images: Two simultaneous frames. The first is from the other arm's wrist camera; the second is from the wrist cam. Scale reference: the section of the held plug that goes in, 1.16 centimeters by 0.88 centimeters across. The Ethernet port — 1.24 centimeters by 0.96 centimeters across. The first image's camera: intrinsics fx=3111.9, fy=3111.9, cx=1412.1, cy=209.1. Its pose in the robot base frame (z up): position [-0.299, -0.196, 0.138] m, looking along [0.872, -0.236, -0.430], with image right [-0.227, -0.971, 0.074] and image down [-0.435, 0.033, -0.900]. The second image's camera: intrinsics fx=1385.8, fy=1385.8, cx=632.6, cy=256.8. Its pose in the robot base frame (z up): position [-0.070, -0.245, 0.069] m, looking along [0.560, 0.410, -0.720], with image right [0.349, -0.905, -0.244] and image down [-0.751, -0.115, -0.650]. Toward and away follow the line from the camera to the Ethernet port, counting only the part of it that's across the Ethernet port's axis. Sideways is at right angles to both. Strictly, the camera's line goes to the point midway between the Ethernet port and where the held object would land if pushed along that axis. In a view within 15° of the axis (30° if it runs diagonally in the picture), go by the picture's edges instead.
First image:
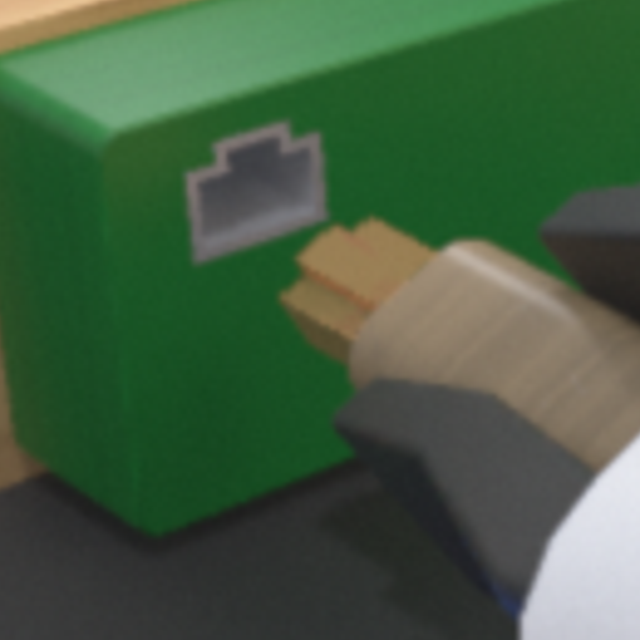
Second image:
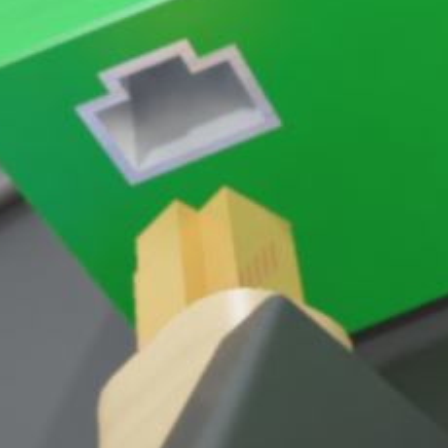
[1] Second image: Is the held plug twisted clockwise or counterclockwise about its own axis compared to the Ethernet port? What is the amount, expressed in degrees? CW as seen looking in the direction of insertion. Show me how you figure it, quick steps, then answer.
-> Across its leading end, its midline runs from [167, 223] to [254, 268]
Matched to the Ethernet port, that would run from [186, 211] to [235, 280]
So it's rolled about 26° counterclockwise
Answer: 26 degrees counterclockwise

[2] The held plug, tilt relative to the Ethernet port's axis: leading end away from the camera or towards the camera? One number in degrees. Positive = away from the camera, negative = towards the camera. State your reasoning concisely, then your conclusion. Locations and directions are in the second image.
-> If it were straight, the held plug would be seen about 41° from end-on
It's seen about 41° from end-on
Its rear end leans 41 - 41 = 0°
Answer: 0

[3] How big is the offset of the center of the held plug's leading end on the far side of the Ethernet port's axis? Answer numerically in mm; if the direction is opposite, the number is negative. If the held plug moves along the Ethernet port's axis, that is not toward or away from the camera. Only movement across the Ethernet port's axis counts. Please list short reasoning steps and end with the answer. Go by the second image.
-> The second image: leading end at [212, 246], Ethernet port at [181, 116]
The first image: leading end at [339, 279], Ethernet port at [257, 197]
Let g be the gap along the axis, d the offset away from the second image's camera, and s the offset to the right in the second image
s ≈ 1.3 mm
In the second image it looks 10.9 mm out along the axis: 0.59 g + 0.81 d - 0.01 s = 10.9
In the first image it looks 3.2 mm across the axis (down is positive): 0.94 d - 0.35 s = 3.2
Solving: g = 13.2 mm, d = 3.9 mm
Answer: +3.9
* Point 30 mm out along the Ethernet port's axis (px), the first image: [445, 299]
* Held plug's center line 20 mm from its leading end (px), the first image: [467, 351]
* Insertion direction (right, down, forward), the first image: [-0.78, -0.32, 0.54]
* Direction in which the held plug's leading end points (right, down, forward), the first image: [-0.78, -0.32, 0.54]
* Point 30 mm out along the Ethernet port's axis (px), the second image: [206, 359]
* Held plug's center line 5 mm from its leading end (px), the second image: [216, 287]
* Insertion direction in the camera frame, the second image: [-0.29, -0.66, 0.69]
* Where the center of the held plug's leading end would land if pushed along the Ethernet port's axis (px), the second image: [200, 150]
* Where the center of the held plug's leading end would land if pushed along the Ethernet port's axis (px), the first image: [259, 235]

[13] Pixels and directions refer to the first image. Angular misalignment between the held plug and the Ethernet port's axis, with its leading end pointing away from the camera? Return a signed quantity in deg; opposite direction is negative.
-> 0

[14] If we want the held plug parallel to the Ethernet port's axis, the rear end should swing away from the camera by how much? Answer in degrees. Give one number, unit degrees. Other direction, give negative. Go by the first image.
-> 0
